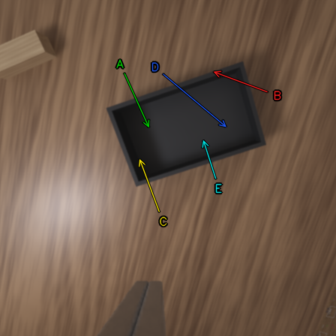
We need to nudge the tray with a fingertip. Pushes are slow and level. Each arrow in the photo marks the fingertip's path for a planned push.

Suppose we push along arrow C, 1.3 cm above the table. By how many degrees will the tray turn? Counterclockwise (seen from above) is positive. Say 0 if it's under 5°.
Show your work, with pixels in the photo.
The push goes from (159, 211) to (139, 159).
In the photo, it goes mostly up.
The center of mass is at (188, 126).
The push's line passes left of the center of mass.
Pushing up, left of the center of mass, turns it clockwise.
Answer: -16
